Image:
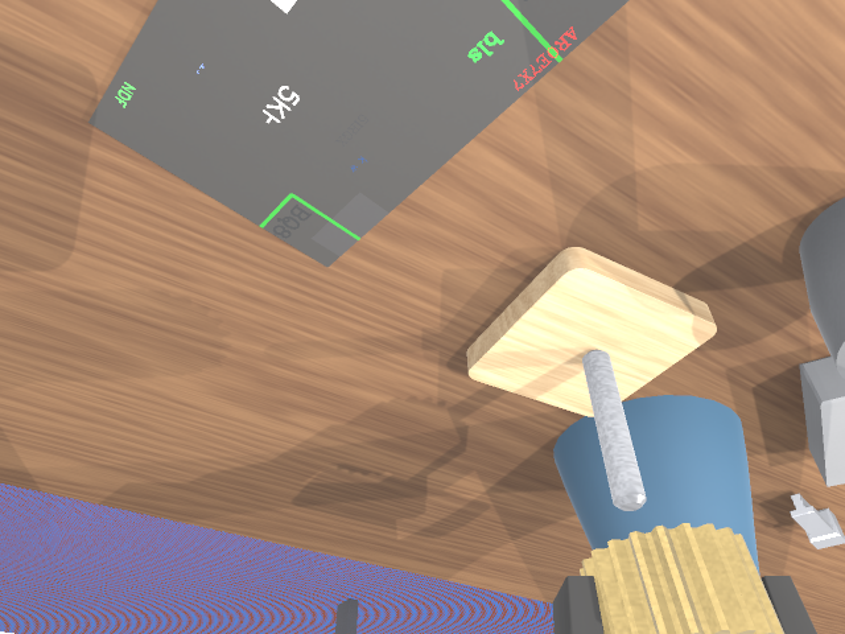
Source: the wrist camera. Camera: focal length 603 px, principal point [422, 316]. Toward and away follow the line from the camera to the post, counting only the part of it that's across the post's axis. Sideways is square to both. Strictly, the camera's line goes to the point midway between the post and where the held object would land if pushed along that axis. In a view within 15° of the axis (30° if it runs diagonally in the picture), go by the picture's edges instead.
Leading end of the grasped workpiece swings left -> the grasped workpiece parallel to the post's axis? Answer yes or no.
no
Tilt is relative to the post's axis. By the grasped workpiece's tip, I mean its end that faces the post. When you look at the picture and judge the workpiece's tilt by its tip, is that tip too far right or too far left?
The tip is too far left.
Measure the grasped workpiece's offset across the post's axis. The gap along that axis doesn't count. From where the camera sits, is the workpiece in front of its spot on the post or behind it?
in front
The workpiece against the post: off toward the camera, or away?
toward the camera
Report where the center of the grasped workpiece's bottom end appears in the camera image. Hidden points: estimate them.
[660, 559]
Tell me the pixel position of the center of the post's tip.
[631, 507]
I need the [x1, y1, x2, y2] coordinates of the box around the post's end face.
[620, 502, 641, 511]
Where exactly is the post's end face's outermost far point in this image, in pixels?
[632, 511]
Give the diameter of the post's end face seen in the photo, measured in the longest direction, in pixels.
21 px
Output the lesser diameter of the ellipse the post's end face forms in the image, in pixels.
8 px
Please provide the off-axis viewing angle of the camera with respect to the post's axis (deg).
67.5 degrees
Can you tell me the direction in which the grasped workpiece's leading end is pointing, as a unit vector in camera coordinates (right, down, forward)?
[-0.05, -0.71, 0.70]
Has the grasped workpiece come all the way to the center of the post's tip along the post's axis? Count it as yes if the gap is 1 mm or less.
no
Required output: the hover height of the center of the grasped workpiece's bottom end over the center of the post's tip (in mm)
13.6 mm
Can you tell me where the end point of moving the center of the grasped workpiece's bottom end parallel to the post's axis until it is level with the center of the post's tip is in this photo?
[642, 489]
